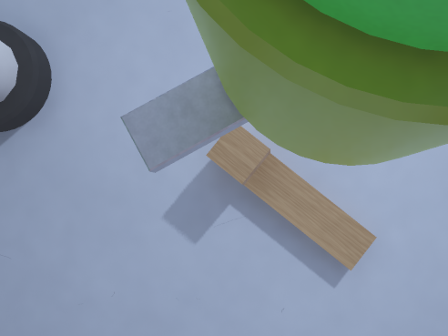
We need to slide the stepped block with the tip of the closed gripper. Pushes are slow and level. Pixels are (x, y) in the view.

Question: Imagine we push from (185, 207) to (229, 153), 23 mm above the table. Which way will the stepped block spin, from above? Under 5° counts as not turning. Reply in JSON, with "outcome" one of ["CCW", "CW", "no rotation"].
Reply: {"outcome": "CW"}

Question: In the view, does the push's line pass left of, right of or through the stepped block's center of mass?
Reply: Left of it

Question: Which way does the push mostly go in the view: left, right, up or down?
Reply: up
